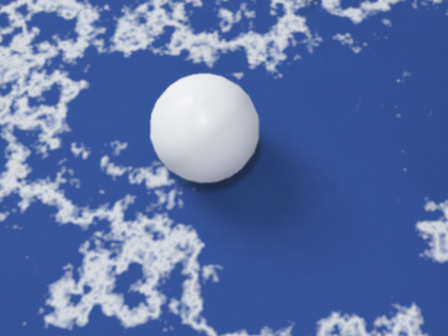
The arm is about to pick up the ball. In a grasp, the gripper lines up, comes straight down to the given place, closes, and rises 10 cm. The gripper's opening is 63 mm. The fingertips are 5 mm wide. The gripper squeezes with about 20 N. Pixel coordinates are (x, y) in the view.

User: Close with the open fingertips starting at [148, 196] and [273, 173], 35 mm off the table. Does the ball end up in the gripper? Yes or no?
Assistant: No
